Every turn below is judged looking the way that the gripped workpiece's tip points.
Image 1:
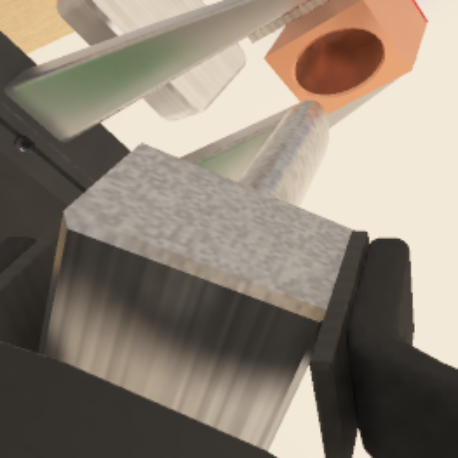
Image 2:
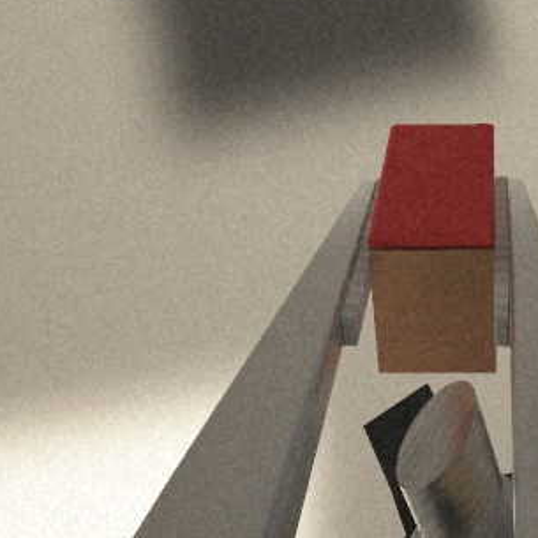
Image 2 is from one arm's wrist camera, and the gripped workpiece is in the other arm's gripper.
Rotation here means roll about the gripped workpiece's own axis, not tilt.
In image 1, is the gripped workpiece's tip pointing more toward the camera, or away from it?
away
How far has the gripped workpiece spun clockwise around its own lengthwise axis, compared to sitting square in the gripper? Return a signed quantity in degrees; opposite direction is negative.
+26
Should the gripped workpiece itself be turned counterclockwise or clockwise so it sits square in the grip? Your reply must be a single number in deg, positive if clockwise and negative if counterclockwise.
-26
